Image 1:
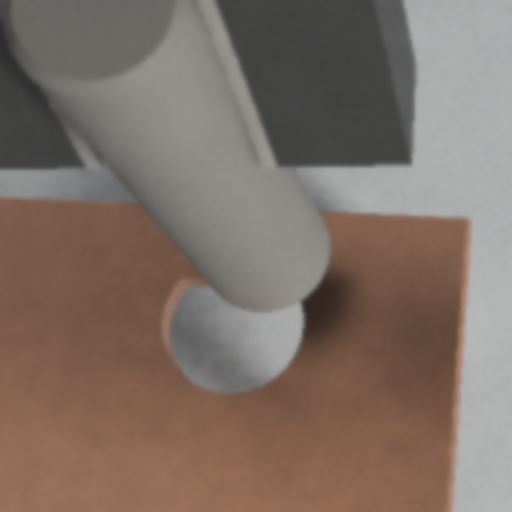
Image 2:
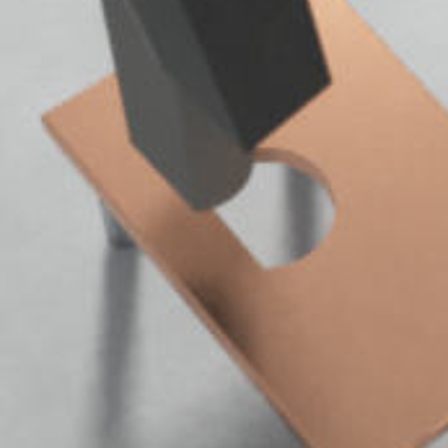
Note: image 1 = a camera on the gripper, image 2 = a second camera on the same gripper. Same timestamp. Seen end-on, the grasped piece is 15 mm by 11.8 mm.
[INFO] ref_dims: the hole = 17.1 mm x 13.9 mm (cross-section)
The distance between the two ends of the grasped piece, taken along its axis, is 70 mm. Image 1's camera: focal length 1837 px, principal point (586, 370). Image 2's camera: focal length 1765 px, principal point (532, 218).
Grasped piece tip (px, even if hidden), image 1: (266, 251)
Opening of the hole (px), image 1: (232, 323)
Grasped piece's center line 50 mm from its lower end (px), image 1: (158, 95)
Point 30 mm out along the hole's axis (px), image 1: (172, 259)
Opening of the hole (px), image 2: (266, 206)
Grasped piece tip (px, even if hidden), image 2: (191, 161)
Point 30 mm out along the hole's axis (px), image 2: (259, 75)
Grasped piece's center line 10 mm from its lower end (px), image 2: (185, 118)
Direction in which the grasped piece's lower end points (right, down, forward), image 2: [-0.10, 0.46, 0.88]
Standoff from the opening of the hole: 1.0 cm
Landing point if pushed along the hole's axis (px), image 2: (197, 202)
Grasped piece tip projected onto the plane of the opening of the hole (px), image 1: (283, 274)
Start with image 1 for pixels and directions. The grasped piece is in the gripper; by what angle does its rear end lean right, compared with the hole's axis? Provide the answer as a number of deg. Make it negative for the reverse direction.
0
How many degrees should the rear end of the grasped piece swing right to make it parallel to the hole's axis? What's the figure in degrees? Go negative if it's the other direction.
0
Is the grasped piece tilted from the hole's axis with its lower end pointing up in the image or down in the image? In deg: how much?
Down, 1 degree
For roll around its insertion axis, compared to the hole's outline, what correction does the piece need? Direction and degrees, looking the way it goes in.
Clockwise 3°
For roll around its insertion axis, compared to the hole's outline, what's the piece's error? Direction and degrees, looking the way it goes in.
Counterclockwise 3°
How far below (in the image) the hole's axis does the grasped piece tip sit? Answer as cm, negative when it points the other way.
-0.6
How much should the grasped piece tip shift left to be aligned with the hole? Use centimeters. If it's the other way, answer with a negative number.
0.6
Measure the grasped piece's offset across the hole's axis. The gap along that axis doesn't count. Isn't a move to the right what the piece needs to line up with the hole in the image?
No
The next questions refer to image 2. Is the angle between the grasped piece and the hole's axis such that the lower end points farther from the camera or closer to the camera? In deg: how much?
Farther, 1 degree
